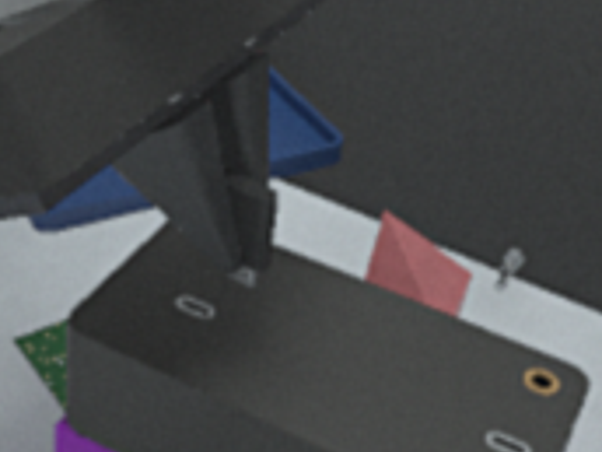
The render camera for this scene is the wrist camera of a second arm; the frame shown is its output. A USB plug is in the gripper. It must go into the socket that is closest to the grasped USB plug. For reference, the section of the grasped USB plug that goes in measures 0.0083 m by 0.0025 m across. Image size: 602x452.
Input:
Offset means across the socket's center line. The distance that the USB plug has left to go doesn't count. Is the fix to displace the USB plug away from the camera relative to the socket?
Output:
Yes
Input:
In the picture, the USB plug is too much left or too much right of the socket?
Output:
Too much right
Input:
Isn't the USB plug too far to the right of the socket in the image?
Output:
Yes
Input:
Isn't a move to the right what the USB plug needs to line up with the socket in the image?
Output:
No
